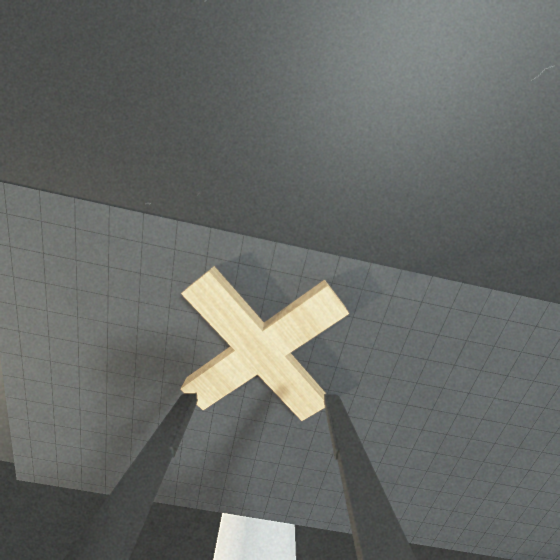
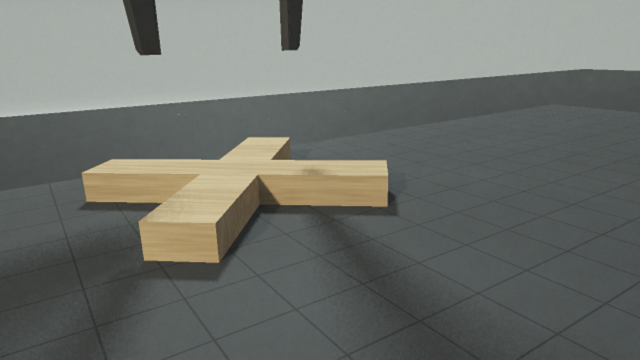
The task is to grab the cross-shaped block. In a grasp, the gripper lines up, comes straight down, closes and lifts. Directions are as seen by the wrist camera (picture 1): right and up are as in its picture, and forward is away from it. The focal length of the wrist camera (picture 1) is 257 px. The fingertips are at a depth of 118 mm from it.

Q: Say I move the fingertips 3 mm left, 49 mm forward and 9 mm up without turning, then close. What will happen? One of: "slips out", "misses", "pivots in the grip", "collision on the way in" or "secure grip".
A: secure grip
